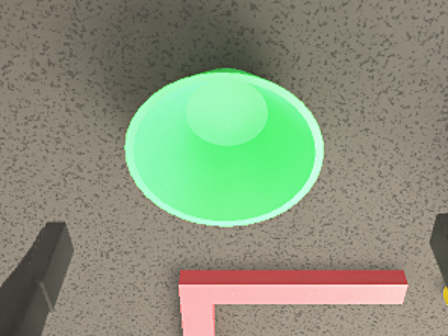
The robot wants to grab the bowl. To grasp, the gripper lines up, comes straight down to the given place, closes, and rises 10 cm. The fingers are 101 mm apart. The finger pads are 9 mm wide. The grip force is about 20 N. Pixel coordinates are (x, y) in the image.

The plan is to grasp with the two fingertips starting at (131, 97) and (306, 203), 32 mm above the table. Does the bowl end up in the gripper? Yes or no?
Yes
